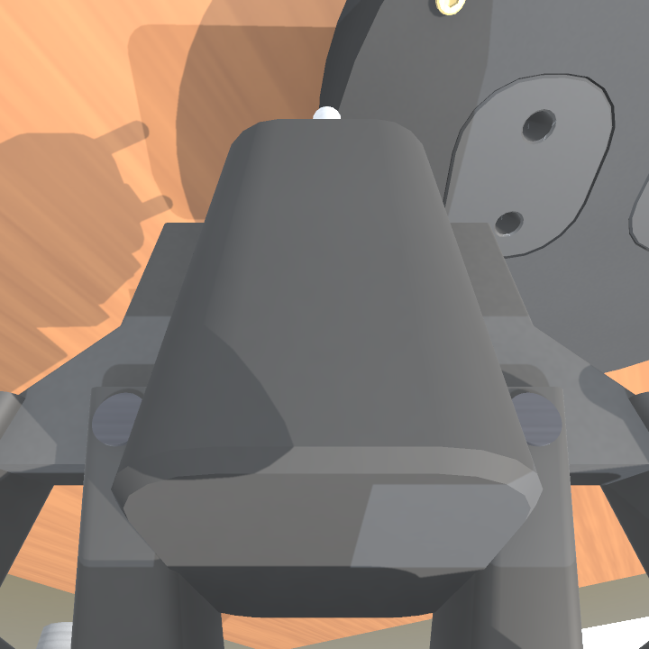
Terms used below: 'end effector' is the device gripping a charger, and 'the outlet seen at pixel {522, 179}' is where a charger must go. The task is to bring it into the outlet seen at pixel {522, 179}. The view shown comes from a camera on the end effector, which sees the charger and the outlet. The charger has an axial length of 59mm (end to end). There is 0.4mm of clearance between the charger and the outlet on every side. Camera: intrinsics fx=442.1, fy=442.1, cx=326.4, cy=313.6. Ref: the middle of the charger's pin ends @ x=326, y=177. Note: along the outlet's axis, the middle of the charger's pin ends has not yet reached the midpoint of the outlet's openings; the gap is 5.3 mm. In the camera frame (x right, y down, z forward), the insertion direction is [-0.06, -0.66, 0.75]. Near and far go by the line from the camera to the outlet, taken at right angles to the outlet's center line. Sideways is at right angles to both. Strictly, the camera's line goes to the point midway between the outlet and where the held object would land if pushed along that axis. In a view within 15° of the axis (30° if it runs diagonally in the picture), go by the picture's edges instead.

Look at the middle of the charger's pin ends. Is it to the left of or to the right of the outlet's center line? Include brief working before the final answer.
Tip at x=326, y=177, outlet at x=522, y=179
Gap along the axis ≈ 5.3 mm
Pushed straight in, it lands at x=325, y=164
Its miss has a component of 167.3 px left
Scale that way ≈ 5.83 px/mm
Offset = 167.3 / 5.83 = 28.7 mm
Answer: Left

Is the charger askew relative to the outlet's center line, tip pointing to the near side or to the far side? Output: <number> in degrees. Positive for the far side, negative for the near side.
-1

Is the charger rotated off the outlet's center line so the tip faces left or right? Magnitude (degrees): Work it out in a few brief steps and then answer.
Tip at x=326, y=177
50 mm back along its center line: x=326, y=454
If it were straight, that would be at x=361, y=435
The difference has a component of 42.9 px left
At about 10.58 px/mm, that's 42.9 / 10.58 = 4.1 mm
Its rear end leans asin(4.1 / 50) = 5° that way, so its tip points right
Answer: 5° right

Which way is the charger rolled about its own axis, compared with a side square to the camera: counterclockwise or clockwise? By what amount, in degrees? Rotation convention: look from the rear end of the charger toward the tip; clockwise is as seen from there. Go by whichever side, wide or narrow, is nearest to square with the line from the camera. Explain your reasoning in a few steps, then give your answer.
Across its tip, its midline runs from x=314, y=177 to x=339, y=177
Square to the camera, that would run from x=314, y=177 to x=339, y=177
So it's rolled about 0°
Answer: 0°

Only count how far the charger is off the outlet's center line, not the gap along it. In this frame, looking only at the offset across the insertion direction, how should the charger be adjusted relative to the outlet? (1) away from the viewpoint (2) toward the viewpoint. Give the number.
1
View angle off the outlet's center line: 36°
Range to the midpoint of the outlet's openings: 9.4 cm
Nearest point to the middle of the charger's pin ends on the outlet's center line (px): x=534, y=192
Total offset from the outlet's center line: 37.1 mm
